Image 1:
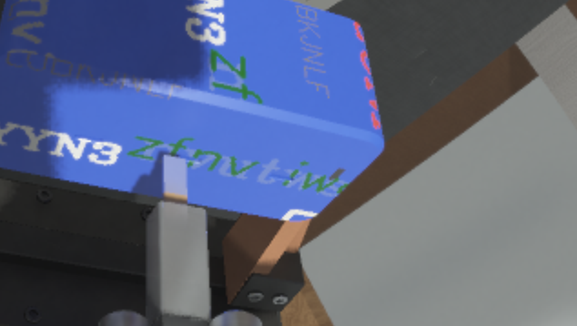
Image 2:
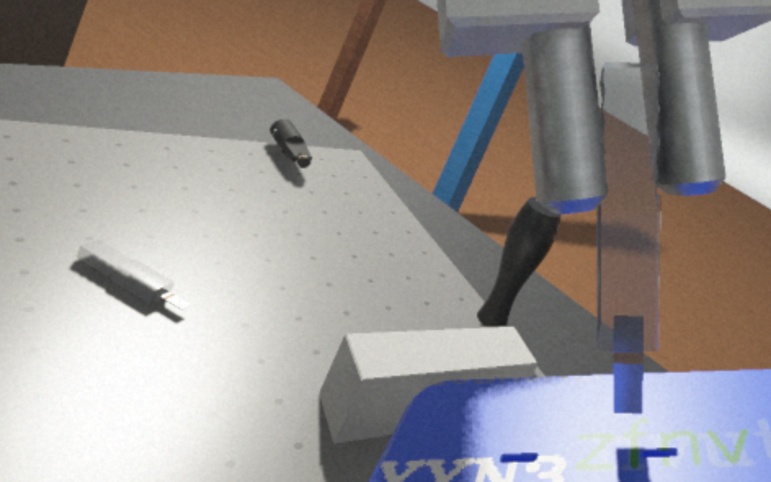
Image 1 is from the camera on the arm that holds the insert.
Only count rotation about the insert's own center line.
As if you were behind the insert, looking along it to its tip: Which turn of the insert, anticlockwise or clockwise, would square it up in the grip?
anticlockwise
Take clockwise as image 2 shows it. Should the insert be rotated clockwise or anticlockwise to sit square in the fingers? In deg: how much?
anticlockwise, 21°
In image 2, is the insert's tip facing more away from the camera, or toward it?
away
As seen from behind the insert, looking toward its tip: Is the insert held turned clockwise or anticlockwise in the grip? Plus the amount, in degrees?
clockwise, 21°
